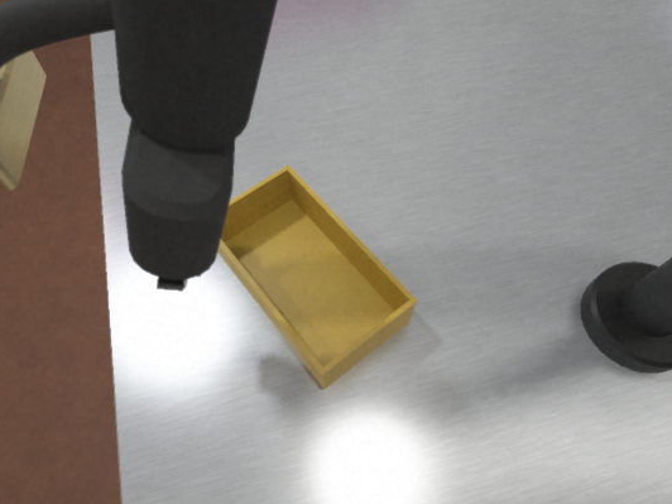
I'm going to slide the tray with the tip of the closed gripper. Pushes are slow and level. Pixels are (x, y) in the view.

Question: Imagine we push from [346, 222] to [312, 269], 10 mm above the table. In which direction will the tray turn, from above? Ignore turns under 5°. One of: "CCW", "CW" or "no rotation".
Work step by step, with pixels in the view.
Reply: In the view, it goes mostly down.
The center of mass is at [306, 274].
The push's line passes through the center of mass.
Pushing down, through the center of mass, slides it with almost no turn.
Answer: no rotation
